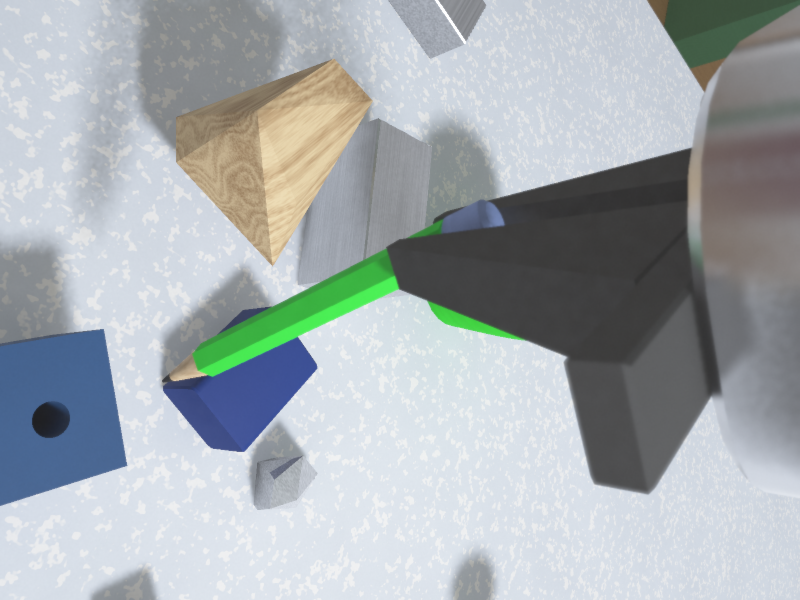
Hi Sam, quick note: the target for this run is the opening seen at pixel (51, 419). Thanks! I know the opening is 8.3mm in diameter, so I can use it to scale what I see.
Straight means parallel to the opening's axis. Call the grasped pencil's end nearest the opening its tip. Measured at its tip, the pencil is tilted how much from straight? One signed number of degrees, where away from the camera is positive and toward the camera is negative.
-8°

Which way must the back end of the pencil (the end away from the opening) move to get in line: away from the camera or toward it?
Toward it

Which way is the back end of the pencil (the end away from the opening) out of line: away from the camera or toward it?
Away from the camera

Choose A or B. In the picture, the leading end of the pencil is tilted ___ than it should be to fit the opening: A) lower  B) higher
A

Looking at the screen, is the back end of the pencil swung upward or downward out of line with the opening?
upward

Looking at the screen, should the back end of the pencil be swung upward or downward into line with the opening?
downward

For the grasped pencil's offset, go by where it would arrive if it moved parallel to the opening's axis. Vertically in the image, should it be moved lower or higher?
Lower

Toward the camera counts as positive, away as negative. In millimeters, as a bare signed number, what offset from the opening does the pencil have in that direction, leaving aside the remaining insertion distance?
-17.6

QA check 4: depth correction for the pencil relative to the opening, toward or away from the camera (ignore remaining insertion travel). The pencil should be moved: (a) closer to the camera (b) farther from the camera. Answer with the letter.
a
